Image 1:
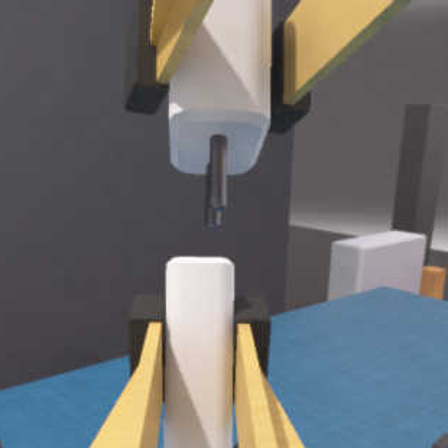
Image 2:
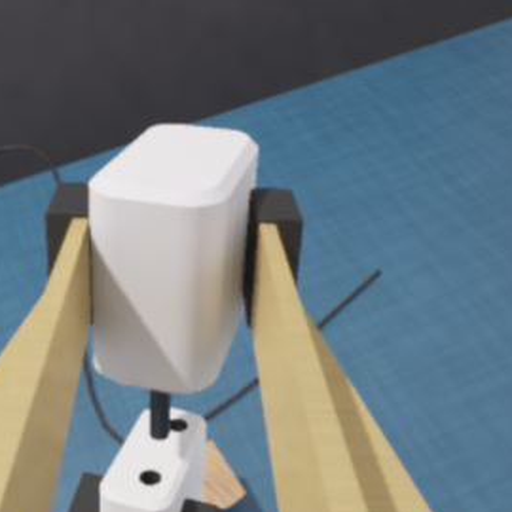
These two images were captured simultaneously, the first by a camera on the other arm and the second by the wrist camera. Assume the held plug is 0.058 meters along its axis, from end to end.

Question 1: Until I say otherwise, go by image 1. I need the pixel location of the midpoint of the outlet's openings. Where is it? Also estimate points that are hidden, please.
[207, 269]
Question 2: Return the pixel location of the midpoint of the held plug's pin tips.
[215, 219]
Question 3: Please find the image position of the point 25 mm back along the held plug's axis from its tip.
[216, 124]
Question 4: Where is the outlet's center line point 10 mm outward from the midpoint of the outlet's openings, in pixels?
[207, 231]
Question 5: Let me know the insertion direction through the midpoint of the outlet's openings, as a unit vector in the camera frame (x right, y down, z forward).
[-0.01, 1.00, -0.03]
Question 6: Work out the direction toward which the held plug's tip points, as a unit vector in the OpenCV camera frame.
[-0.01, 1.00, -0.03]
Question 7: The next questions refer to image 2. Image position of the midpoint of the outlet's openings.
[164, 450]
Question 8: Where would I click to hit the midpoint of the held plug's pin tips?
[172, 409]
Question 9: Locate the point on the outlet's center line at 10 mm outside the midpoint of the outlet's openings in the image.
[165, 414]
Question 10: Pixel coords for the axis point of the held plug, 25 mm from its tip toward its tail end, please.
[175, 308]
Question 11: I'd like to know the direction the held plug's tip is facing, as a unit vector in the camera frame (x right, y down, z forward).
[-0.03, 0.90, 0.44]
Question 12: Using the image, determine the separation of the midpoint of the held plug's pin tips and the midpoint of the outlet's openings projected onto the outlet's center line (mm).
12.9
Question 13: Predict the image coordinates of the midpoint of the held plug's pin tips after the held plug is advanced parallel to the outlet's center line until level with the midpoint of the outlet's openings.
[170, 455]
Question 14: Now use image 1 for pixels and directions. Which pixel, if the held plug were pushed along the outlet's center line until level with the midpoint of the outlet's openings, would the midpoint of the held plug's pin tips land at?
[214, 268]
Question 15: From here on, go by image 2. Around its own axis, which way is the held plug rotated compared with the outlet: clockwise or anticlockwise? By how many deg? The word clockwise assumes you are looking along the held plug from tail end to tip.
2° anticlockwise
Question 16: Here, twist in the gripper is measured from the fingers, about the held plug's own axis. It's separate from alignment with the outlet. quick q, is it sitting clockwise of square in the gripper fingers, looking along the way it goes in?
yes
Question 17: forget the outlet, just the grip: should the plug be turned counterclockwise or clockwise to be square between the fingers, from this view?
counterclockwise
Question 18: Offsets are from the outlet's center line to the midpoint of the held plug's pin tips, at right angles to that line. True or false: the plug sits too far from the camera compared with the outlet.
False
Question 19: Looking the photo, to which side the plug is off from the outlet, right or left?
Right
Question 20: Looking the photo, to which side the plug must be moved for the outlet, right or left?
Left
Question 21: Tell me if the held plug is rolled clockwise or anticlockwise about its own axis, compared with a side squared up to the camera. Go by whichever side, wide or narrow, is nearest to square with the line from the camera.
clockwise
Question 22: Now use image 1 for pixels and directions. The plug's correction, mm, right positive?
-2.0 mm
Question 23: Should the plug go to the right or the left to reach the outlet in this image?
The left
